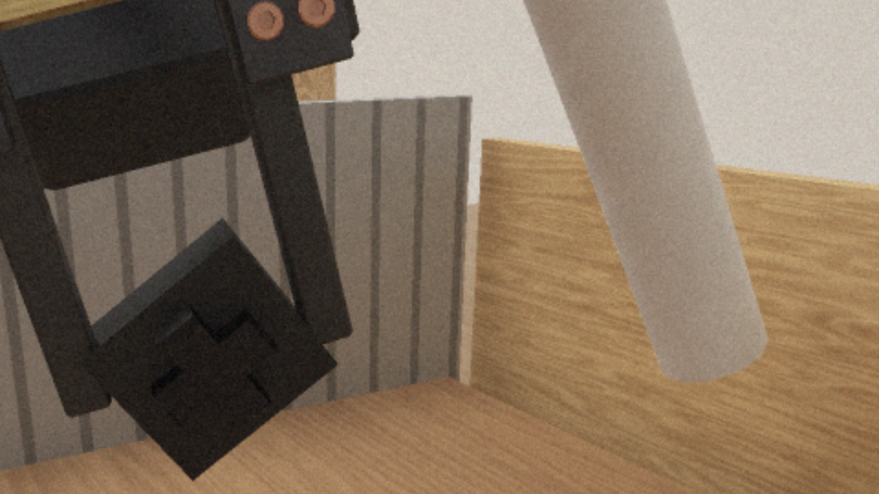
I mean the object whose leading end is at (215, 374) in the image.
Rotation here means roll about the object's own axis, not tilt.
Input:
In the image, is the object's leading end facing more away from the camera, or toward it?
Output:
Toward
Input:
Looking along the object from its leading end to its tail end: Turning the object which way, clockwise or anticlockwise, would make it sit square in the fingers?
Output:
Clockwise
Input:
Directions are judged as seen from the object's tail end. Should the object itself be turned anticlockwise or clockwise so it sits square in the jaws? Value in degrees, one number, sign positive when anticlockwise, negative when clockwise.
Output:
24
